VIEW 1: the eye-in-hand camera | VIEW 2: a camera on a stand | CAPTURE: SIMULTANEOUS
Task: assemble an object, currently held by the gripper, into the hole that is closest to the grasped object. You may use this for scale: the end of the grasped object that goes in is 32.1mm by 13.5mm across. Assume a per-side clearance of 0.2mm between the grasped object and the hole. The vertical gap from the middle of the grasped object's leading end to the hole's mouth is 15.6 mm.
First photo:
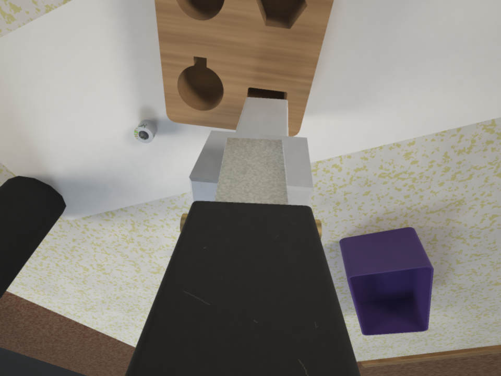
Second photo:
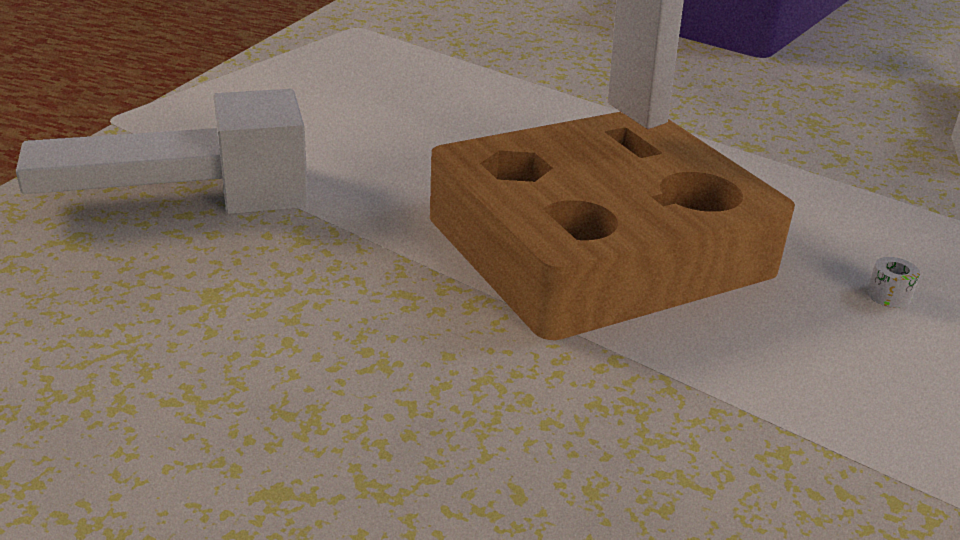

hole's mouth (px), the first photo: (266, 97)
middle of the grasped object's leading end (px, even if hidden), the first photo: (266, 106)
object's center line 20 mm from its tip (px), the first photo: (265, 116)
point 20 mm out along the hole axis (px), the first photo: (266, 109)
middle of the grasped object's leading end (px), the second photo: (636, 113)
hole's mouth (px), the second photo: (632, 142)
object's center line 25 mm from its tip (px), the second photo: (641, 67)
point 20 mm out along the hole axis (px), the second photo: (638, 105)
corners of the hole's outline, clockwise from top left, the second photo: (603, 131), (625, 127), (663, 153), (640, 158)
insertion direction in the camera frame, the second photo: [-0.05, 0.83, 0.55]
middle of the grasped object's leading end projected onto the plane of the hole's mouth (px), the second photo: (632, 142)
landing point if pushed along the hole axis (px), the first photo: (266, 97)
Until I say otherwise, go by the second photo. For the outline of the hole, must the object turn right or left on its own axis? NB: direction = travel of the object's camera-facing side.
left
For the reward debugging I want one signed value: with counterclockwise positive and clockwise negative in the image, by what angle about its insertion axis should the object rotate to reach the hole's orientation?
-5°
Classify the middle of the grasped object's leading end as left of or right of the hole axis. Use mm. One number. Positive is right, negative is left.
-0.1
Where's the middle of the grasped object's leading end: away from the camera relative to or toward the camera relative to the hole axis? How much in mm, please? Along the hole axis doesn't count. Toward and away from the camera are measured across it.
0.0 mm
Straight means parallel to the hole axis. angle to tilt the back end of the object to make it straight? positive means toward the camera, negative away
-5°
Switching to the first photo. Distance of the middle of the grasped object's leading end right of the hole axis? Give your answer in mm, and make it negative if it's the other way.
0.1
